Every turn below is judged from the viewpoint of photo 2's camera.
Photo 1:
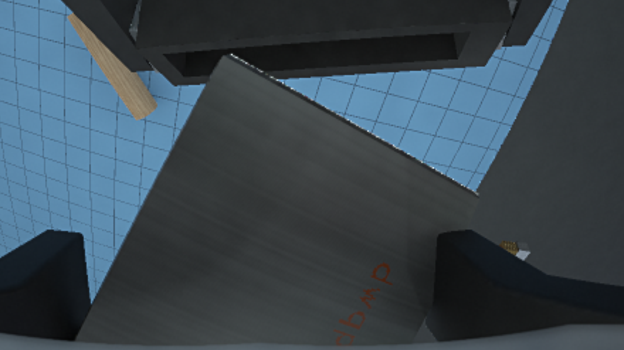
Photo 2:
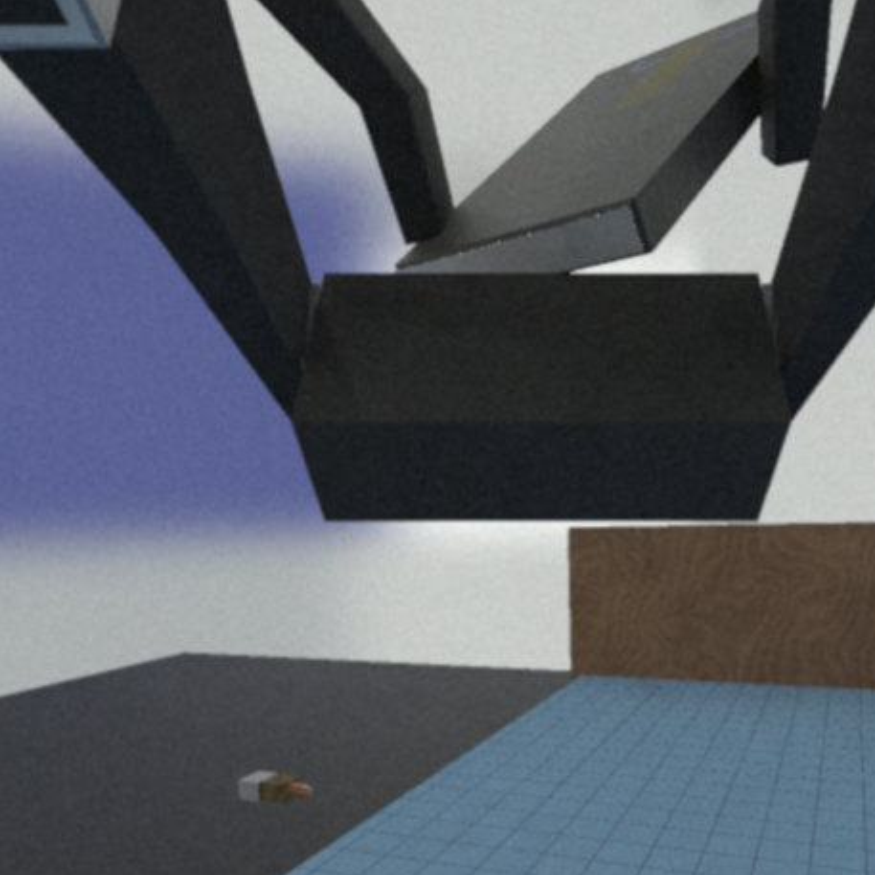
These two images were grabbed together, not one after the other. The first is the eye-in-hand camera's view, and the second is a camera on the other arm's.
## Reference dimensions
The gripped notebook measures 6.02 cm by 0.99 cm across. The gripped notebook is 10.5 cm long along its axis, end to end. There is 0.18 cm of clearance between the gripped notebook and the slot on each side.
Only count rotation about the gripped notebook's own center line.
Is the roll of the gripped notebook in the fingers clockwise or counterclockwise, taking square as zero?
Counterclockwise
